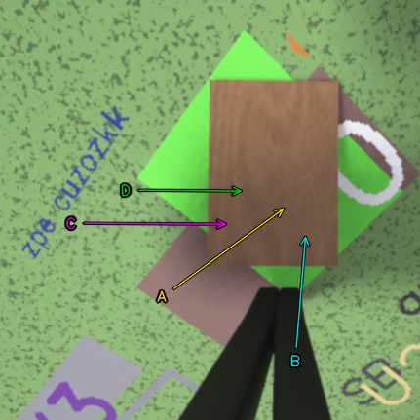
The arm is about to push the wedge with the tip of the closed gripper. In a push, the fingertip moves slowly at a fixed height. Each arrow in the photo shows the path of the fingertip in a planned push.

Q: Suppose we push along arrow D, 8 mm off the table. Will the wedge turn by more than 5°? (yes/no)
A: no
